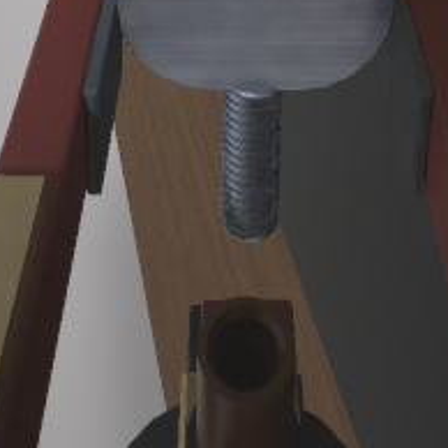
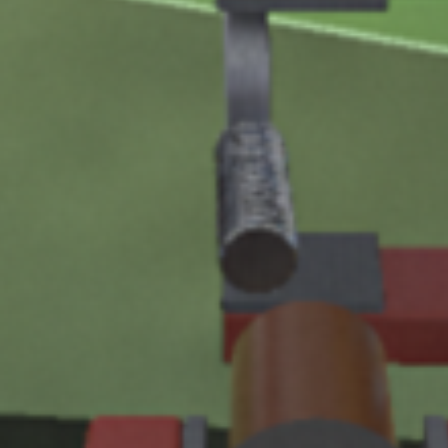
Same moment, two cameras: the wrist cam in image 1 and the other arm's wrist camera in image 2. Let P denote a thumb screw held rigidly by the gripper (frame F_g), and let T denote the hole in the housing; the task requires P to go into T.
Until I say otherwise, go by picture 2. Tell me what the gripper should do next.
Tilt the thumb screw's tail end 3° right, pivoting on its tip. Shift the thumb screw 4.3 mm right. Then guide it straight in.
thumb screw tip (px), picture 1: (249, 217)
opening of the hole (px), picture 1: (246, 347)
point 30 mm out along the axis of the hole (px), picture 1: (251, 161)
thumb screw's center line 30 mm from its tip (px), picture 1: (254, 17)
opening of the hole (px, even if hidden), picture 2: (308, 368)
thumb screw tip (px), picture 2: (258, 260)
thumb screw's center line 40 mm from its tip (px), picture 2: (244, 75)
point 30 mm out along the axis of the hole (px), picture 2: (299, 184)
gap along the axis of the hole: 16.3 mm
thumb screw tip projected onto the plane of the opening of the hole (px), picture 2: (257, 370)
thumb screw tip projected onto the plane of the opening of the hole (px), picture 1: (246, 312)
